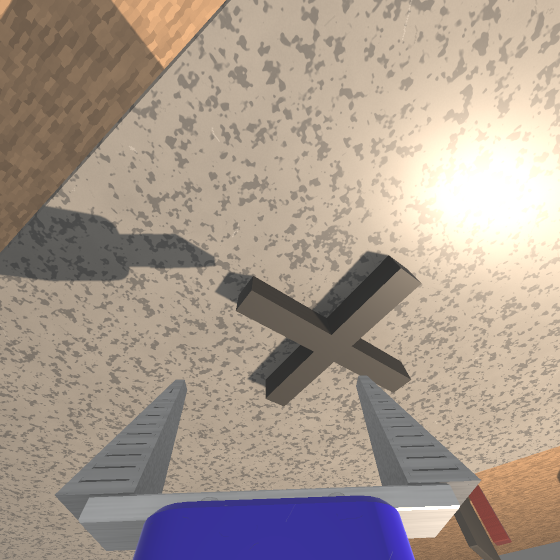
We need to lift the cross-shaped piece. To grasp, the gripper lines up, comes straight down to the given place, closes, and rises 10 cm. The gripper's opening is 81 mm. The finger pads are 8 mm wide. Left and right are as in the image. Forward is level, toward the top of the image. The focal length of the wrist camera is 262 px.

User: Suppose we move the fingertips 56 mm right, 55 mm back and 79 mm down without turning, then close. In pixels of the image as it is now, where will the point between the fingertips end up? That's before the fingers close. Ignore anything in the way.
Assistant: [339, 346]

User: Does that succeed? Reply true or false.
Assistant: true

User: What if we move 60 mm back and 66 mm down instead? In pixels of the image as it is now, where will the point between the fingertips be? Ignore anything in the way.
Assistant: [272, 364]

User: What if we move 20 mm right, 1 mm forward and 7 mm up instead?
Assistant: [316, 392]

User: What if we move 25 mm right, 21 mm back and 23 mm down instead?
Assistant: [315, 372]

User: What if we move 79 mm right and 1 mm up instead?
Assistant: [437, 380]
